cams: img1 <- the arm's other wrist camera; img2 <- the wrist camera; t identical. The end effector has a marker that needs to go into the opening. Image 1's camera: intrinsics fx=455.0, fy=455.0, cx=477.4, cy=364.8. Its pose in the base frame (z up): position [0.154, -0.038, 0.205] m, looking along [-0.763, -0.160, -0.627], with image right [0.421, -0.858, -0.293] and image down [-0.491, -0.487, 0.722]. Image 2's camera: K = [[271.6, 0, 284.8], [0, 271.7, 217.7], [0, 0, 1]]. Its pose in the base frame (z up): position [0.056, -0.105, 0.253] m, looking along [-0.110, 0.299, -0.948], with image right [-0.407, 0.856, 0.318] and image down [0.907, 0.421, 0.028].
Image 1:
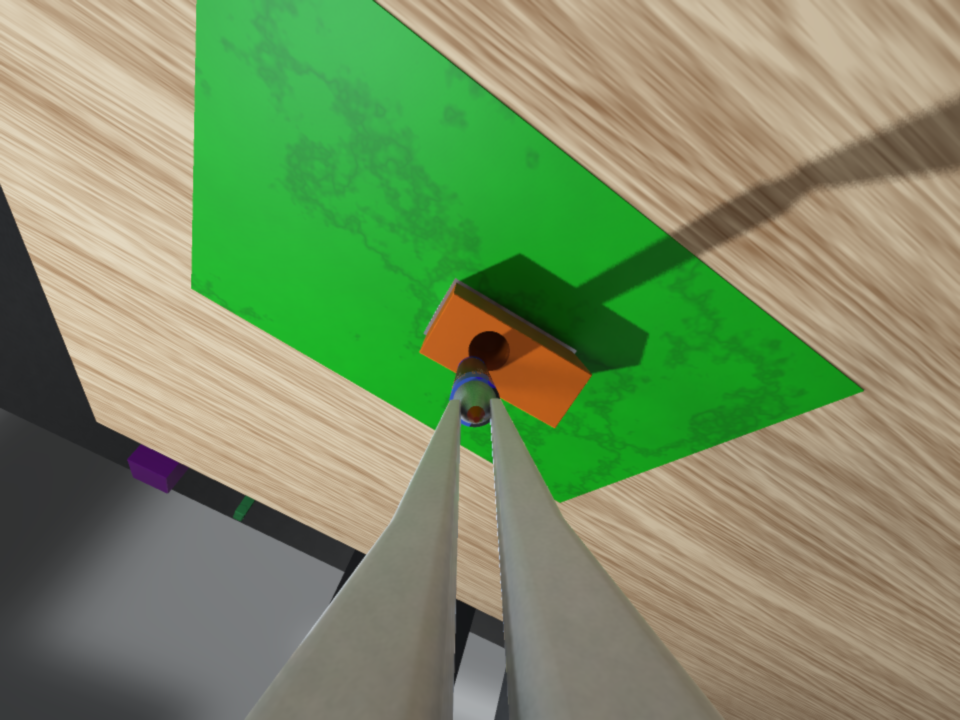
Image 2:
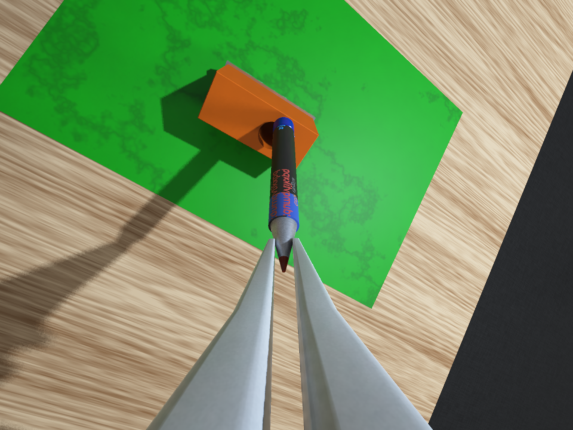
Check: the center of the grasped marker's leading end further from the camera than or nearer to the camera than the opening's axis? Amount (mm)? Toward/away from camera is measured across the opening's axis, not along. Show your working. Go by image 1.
Image 1: leading end at x=471, y=370, opening at x=489, y=351
Image 2: leading end at x=283, y=126, opening at x=271, y=135
Let g be the gap along the axis, d the offset away from image 1's camera, and s the offset to the right in image 1
s ≈ -9.6 mm
In image 1 it looks 8.4 mm out along the axis: 0.26 g + 0.96 d + 0.08 s = 8.4
In image 2 it looks -7.8 mm out along the axis: 0.3 g - 0.93 d + 0.19 s = -7.8
Solving: g = 5.3 mm, d = 8.1 mm
Answer: Further, 8.1 mm
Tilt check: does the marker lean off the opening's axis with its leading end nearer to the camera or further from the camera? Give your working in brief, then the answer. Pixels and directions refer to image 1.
If it were straight, the marker would be seen about 17° from end-on
It's seen about 5° from end-on
Its back end leans 17 - 5 = 12° nearer to the camera, so its leading end points further from the camera
Answer: Further
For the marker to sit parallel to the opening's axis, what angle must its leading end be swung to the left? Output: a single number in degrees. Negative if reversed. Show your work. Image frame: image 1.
Leading end at x=471, y=370
50 mm back along its center line: x=473, y=382
If it were straight, that would be at x=472, y=407
The difference has a component of 2.6 px to the right
At about 2.47 px/mm, that's 2.6 / 2.47 = 1.1 mm
Its back end leans asin(1.1 / 50) = 1° that way, so its leading end points to the left
Answer: -1
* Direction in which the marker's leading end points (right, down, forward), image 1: [-0.02, -0.08, 1.00]
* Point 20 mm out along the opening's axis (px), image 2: x=271, y=144
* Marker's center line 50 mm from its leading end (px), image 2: x=283, y=166
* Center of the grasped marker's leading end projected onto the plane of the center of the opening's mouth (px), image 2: x=283, y=124
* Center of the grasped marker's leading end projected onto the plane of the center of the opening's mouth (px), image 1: x=471, y=367
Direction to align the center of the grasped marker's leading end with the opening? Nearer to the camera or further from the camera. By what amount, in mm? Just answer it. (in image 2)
Further, 9.3 mm
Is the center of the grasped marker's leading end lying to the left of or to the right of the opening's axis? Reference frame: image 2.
Right
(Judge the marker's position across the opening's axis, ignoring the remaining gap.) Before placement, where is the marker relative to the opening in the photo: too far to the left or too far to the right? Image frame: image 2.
It's too far to the right.
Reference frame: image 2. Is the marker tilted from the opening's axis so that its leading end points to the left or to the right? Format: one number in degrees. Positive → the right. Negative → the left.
0
